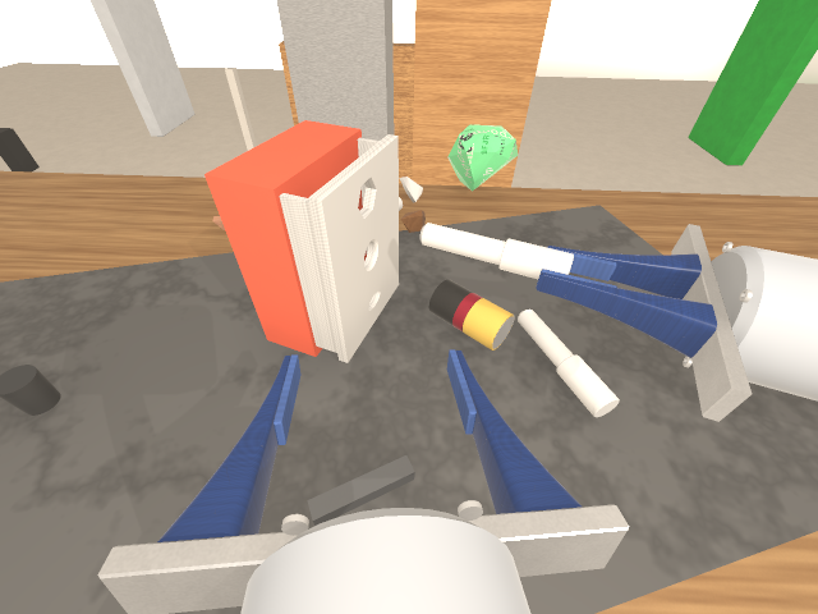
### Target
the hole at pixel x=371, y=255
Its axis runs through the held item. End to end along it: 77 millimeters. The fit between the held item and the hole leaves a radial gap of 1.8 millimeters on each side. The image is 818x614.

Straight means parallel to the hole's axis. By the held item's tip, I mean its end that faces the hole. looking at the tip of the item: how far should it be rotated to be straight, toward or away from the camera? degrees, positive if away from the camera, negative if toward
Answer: -2°

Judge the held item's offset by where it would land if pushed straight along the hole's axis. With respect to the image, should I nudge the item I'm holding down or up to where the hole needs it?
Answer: down

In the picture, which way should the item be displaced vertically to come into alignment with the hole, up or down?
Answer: Down

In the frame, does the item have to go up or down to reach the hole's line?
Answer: It has to go down in the frame.
